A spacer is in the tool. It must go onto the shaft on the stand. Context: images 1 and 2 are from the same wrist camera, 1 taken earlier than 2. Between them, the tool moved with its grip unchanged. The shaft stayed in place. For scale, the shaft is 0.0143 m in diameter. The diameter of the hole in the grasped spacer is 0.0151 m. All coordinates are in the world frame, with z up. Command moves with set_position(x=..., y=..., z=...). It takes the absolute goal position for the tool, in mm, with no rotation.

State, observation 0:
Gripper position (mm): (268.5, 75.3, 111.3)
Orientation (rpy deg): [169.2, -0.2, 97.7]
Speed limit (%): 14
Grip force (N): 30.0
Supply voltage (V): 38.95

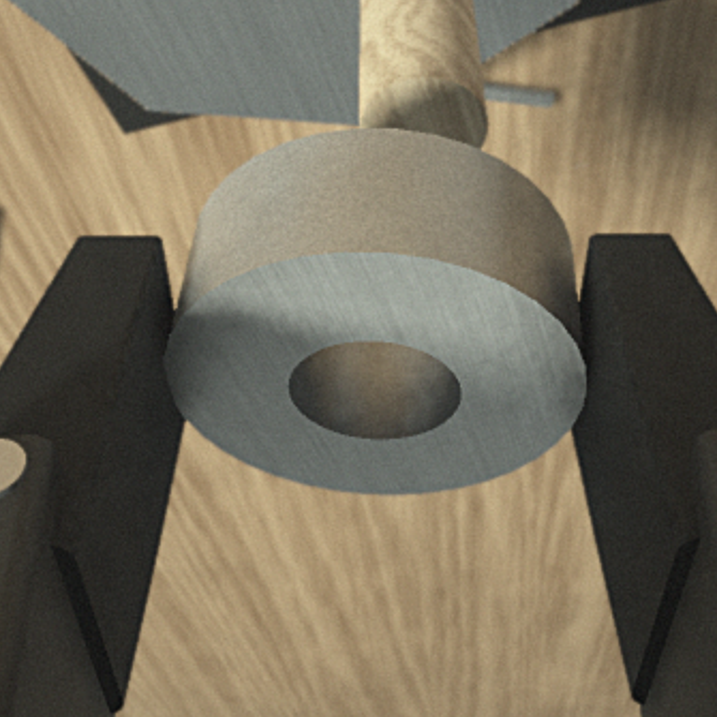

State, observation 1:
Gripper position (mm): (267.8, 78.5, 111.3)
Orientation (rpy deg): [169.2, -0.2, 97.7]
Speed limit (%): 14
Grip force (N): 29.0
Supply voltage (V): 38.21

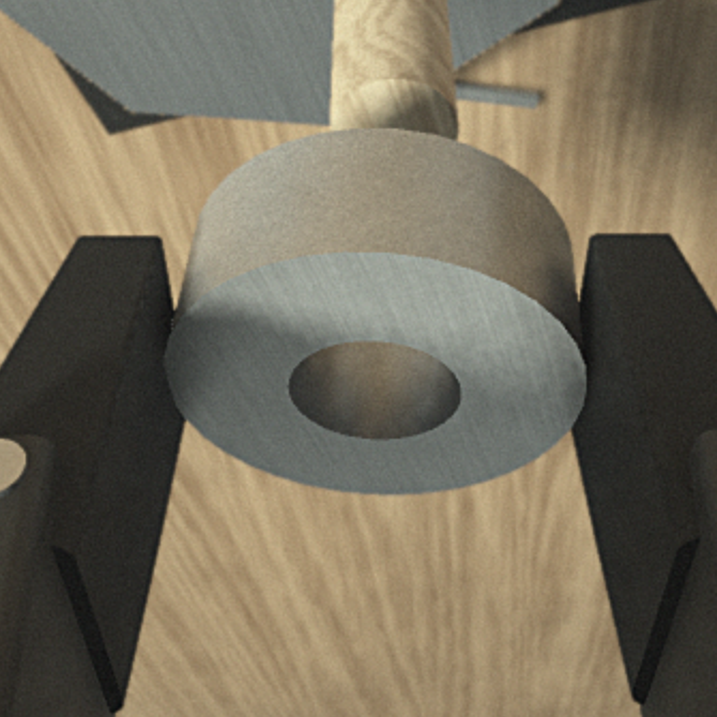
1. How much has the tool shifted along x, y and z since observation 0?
(-0.7, 3.2, 0.0)
